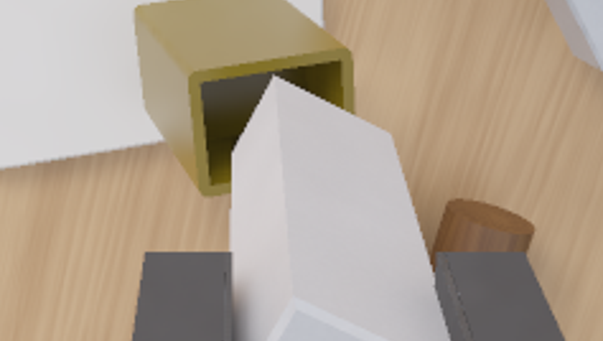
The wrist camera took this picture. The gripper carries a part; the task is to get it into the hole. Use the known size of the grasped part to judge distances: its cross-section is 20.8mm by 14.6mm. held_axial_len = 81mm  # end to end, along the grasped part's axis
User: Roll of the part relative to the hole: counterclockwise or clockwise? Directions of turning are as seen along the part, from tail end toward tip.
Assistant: Clockwise

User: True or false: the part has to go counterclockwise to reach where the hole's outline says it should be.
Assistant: True.

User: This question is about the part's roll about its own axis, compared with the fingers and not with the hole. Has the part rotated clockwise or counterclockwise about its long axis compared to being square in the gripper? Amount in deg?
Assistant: Clockwise, 27°

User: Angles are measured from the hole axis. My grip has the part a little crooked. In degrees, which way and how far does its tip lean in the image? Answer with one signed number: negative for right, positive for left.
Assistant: -15°

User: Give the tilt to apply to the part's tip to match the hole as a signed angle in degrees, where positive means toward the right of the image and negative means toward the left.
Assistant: -15°

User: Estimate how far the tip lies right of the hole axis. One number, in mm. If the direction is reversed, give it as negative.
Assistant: 1.7

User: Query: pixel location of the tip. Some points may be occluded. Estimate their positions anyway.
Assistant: [310, 142]

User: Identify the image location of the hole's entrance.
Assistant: [275, 123]

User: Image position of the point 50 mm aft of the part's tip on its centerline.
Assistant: [329, 274]

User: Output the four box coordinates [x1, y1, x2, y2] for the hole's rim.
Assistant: [199, 59, 346, 185]

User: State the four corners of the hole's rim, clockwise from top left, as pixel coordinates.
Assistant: [199, 82], [341, 59], [346, 162], [210, 185]

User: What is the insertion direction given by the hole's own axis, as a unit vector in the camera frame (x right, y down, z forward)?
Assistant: [-0.25, -0.42, 0.87]

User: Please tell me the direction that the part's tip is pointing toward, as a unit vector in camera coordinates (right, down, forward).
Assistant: [0.00, -0.44, 0.90]

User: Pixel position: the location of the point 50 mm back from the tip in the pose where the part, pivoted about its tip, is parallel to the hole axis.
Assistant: [427, 265]

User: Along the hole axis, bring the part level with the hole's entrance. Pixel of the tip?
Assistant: [285, 115]

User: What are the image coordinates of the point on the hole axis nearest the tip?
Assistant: [300, 150]

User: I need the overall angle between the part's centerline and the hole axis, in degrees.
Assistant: 15°
